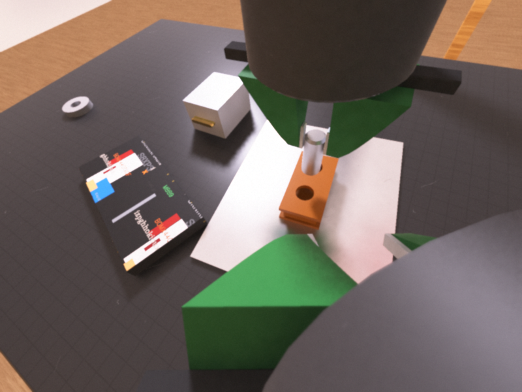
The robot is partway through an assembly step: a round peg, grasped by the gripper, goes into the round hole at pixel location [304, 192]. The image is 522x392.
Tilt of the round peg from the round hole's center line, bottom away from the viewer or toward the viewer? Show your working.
If it were straight, the round peg would be seen about 40° from end-on
It's seen about 38° from end-on
Its back end leans 40 - 38 = 2° toward the viewer, so its bottom points away from the viewer
Answer: Away
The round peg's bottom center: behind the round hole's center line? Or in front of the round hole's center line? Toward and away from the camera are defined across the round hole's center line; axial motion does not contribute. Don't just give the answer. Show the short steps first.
Bottom at (310,169), round hole at (304,192)
Gap along the axis ≈ 15.9 mm
Pushed straight in, it lands at (308,181)
Its miss has a component of 11.6 px away from the viewer
Scale that way ≈ 0.95 px/mm
Offset = 11.6 / 0.95 = 12.2 mm
Answer: Behind
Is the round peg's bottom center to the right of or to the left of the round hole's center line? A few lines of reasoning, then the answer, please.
Bottom at (310,169), round hole at (304,192)
Gap along the axis ≈ 15.9 mm
Pushed straight in, it lands at (308,181)
Its miss has a component of 2.5 px to the right
Scale that way ≈ 1.19 px/mm
Offset = 2.5 / 1.19 = 2.1 mm
Answer: Right
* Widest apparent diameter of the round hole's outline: 19 px
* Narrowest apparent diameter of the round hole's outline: 15 px
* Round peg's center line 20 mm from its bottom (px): (313,152)
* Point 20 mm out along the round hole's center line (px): (306,178)
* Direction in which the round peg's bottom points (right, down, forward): [0.09, 0.51, 0.85]
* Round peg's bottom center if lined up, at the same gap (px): (306,181)
